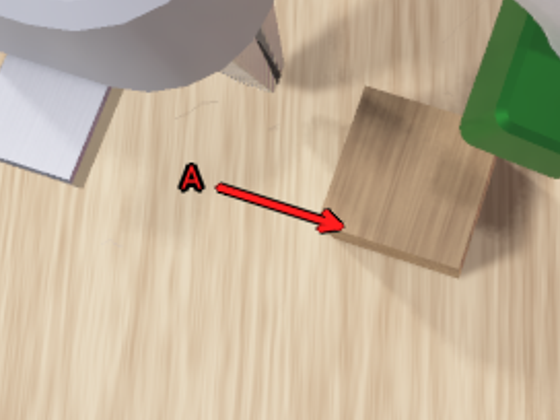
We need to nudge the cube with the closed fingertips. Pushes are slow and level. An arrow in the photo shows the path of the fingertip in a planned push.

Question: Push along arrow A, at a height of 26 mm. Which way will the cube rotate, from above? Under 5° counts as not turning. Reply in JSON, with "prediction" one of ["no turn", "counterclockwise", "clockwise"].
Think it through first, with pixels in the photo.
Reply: The push goes from (219, 187) to (338, 225).
In the photo, it goes mostly right.
The center of mass is at (414, 186). Projected to the push's height, it's at (412, 181).
The push's line passes below the center of mass.
Pushing right, below the center of mass, turns it counterclockwise.
Answer: {"prediction": "counterclockwise"}
